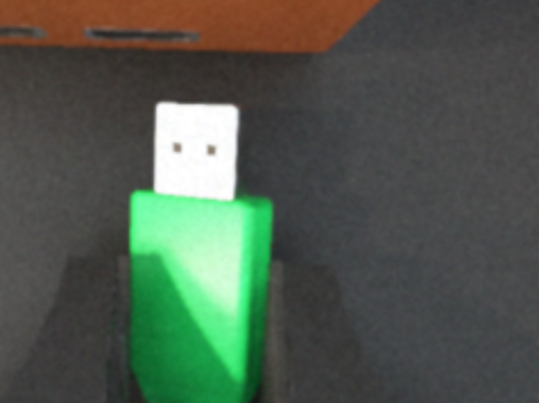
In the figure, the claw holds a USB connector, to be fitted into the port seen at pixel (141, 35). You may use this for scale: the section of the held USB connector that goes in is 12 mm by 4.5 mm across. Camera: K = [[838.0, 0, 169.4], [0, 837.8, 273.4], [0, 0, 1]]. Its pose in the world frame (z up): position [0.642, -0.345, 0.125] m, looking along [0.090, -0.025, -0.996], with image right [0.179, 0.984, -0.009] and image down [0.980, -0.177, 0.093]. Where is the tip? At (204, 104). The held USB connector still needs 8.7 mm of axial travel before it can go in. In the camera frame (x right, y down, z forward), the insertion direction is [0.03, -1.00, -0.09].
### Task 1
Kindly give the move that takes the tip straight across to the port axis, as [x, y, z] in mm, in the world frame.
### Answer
[-1.8, -8.3, 0.2]
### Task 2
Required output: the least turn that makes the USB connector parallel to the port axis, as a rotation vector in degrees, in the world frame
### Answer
[-1, -7, 0]
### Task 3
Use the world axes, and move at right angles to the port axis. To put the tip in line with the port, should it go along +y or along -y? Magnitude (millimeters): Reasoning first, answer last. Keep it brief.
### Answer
Move right ≈ -8.5 mm, along [0.21, 0.98, -0.01]
Move to the far side ≈ -0.2 mm, along [0.00, -0.01, -1.00]
y: -8.5 × 0.98 + -0.2 × -0.01 = -8.3 mm
Answer: -y, 8.3 mm
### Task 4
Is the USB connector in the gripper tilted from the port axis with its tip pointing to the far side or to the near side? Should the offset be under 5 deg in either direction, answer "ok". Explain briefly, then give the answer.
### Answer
Tip at (204, 104)
30 mm back along its center line: (196, 323)
If it were straight, that would be at (196, 329)
The difference has a component of 4.4 px to the far side
At about 1.16 px/mm, that's 4.4 / 1.16 = 3.8 mm
Its back end leans asin(3.8 / 30) = 7° that way, so its tip points to the near side
Answer: near side
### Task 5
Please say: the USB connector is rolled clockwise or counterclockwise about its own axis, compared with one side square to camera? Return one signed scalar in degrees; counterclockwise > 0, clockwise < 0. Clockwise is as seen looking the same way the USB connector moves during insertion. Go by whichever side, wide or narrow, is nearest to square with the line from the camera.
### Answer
+30
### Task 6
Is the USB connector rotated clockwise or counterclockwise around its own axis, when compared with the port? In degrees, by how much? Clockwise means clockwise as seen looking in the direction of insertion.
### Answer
counterclockwise, 32 deg
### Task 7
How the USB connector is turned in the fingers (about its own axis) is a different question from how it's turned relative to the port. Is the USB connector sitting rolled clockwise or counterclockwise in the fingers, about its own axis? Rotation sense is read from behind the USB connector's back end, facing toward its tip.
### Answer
counterclockwise
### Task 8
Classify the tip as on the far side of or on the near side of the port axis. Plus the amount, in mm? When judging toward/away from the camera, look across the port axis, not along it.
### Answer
far side, 0.2 mm
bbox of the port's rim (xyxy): [90, 30, 190, 40]
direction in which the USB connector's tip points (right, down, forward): [0.03, -0.98, -0.22]
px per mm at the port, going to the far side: 1.5
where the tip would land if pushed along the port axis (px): (206, 37)
